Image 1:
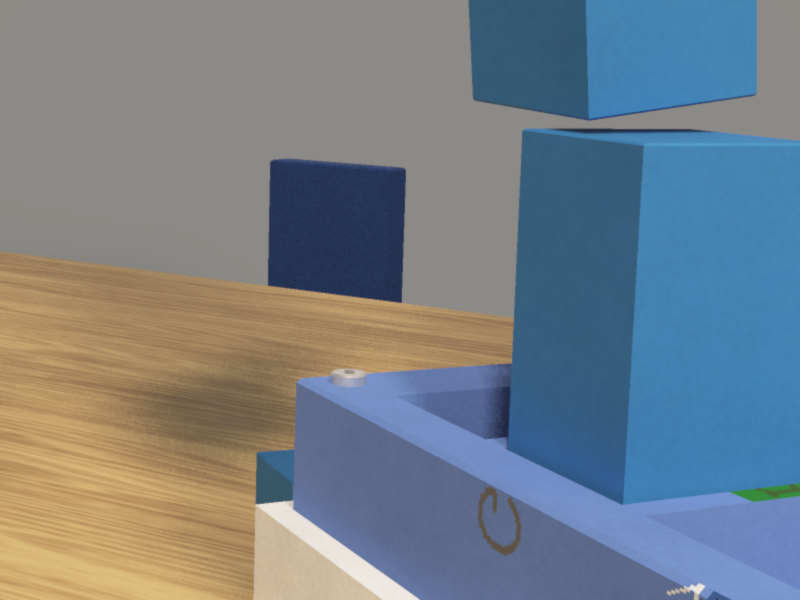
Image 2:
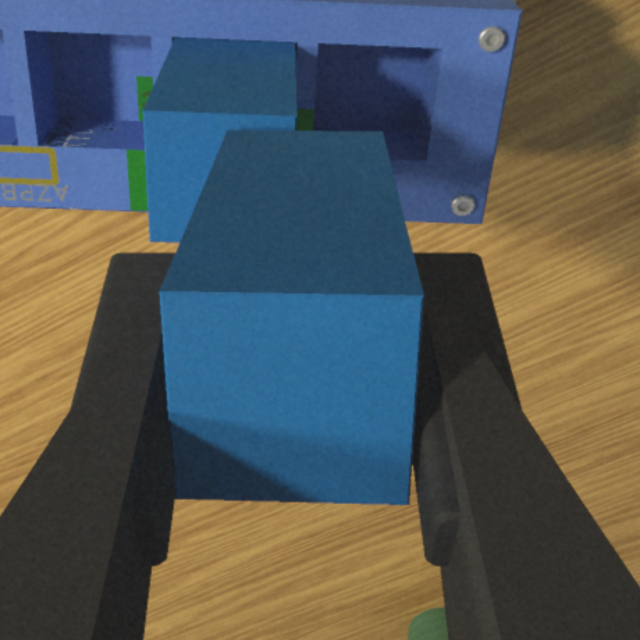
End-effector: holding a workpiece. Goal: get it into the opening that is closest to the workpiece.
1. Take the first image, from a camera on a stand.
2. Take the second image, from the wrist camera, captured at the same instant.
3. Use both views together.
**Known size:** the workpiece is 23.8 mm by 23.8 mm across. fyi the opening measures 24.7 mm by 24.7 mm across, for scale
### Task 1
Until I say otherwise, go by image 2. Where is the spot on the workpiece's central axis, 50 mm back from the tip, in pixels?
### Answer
(292, 386)
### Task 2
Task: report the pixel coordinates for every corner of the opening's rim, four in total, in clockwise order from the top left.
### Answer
(318, 43), (442, 48), (426, 161), (311, 156)
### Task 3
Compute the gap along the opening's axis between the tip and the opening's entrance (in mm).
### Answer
41.0 mm
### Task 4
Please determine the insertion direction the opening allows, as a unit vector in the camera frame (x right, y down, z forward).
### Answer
[-0.01, -0.48, 0.88]
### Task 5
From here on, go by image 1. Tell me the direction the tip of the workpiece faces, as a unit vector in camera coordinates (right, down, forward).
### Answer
[0.06, 0.96, 0.26]
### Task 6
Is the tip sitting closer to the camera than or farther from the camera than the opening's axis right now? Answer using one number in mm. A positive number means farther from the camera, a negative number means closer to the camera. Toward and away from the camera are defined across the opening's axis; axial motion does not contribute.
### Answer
-12.1
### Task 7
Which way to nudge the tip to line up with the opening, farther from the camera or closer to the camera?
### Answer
farther
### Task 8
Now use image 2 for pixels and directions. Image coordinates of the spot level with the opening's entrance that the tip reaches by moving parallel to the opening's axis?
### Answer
(300, 107)
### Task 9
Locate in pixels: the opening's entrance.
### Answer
(374, 104)
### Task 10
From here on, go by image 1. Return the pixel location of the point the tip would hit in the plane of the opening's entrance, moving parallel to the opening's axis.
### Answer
(593, 435)
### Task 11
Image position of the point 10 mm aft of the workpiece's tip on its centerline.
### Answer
(609, 13)
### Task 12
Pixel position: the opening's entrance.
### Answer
(520, 409)
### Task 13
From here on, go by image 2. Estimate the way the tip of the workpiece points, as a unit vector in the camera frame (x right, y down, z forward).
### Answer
[0.03, -0.37, 0.93]
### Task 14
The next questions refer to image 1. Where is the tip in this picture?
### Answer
(611, 98)
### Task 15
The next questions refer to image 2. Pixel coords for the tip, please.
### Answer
(304, 202)
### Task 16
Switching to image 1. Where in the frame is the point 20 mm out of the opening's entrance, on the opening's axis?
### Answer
(527, 257)
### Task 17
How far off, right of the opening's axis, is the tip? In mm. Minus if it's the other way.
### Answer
9.2
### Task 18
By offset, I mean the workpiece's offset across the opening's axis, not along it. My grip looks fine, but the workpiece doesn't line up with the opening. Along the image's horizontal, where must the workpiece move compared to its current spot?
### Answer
To the left of it.
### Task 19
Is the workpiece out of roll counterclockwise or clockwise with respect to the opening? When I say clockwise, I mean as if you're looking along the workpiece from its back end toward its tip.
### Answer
counterclockwise
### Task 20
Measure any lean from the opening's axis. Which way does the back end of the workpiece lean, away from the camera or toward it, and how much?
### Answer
Toward the camera, 6.2 degrees.
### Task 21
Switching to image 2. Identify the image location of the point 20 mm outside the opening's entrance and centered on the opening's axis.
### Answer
(385, 144)
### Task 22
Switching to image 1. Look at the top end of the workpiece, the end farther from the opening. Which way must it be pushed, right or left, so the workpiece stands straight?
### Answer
Right
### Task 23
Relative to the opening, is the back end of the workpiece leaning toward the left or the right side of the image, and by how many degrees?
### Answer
Toward the left side, 4.5 degrees
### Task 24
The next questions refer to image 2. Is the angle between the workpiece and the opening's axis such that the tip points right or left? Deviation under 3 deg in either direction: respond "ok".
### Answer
ok
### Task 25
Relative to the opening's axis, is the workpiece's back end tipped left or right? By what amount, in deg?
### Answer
left, 1.2 deg
